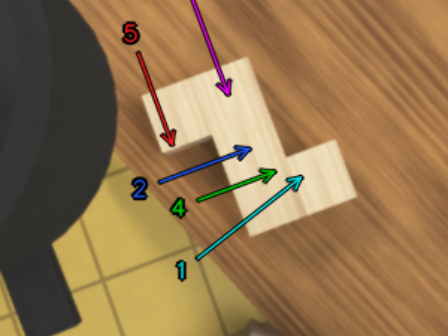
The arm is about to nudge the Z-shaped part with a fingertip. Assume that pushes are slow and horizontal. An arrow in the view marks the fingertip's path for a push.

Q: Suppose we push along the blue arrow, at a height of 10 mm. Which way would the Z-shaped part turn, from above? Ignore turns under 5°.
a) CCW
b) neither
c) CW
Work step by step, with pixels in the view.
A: The push goes from (159, 182) to (249, 148).
In the view, it goes mostly right.
The center of mass is at (248, 147).
The push's line passes through the center of mass.
Pushing right, through the center of mass, slides it with almost no turn.
Answer: b
